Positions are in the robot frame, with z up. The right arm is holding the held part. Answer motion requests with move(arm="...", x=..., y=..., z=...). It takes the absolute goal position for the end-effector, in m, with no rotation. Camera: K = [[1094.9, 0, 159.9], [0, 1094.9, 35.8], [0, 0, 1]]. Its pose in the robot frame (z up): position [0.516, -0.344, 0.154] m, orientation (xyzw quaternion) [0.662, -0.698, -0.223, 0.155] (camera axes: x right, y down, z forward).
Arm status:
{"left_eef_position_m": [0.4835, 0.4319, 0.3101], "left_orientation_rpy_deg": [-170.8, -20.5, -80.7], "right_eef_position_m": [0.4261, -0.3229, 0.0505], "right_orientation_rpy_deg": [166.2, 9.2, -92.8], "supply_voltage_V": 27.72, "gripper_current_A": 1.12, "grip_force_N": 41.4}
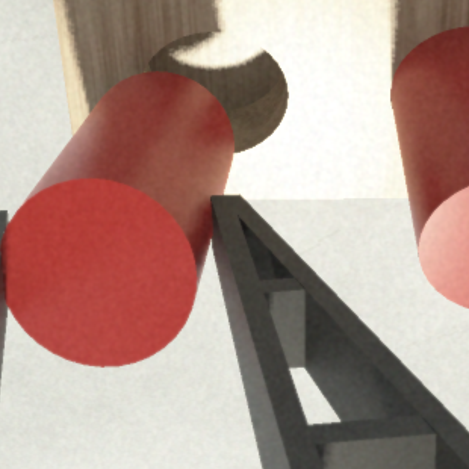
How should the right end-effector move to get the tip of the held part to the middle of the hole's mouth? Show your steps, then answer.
Now at [0.4261, -0.3229, 0.0505]
Move by [0.0050, -0.0082, -0.0052]
x: 0.4261 + 0.0050 = 0.4311
y: -0.3229 - 0.0082 = -0.3311
z: 0.0505 - 0.0052 = 0.0453
Answer: move(arm="right", x=0.4311, y=-0.3311, z=0.0453)
